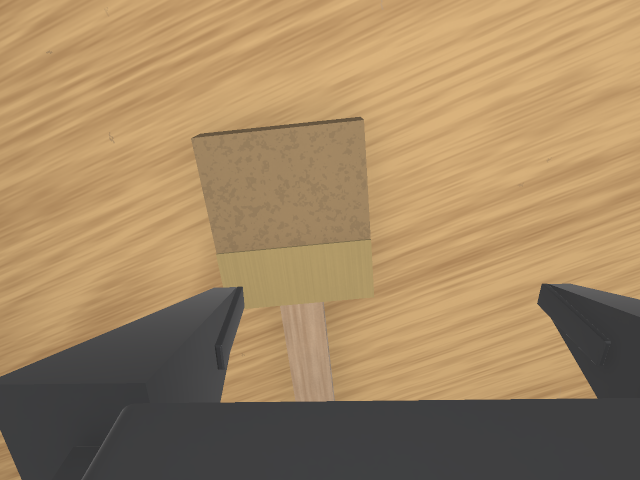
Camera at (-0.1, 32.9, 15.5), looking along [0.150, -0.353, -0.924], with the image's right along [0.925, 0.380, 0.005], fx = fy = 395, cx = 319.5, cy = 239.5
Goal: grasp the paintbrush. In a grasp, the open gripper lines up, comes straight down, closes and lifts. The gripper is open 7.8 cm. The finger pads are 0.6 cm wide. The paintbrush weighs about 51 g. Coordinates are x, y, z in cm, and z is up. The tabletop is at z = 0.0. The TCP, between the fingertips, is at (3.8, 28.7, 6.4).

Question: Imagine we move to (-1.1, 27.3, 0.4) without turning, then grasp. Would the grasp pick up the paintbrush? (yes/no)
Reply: no

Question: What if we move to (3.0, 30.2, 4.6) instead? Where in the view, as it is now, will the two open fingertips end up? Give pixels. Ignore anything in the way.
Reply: (245, 216) and (512, 213)

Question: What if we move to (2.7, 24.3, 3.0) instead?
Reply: (196, 335) and (401, 333)

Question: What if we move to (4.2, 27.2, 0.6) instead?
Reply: (267, 257) and (455, 255)

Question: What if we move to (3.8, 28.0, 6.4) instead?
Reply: (235, 318) and (522, 315)

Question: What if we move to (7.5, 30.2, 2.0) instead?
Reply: (375, 235) and (586, 233)

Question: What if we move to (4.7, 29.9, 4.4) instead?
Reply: (298, 241) and (554, 239)
